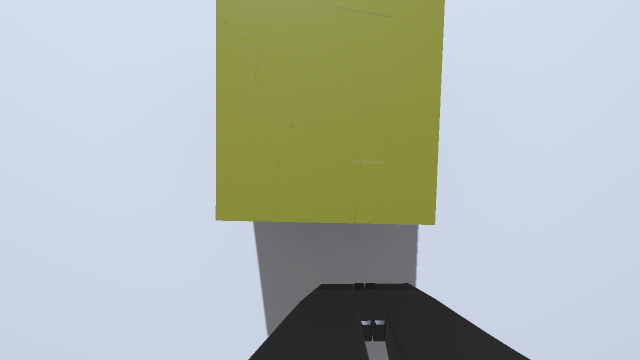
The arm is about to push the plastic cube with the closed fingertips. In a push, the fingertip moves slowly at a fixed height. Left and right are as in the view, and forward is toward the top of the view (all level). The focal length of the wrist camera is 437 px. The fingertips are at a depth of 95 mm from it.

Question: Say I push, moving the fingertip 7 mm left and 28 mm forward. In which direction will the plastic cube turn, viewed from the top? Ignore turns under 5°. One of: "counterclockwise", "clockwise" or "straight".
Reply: straight

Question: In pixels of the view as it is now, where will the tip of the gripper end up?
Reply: (333, 162)

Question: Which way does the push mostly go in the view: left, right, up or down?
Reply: up

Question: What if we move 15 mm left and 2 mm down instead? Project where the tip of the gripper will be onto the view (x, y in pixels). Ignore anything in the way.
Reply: (296, 287)
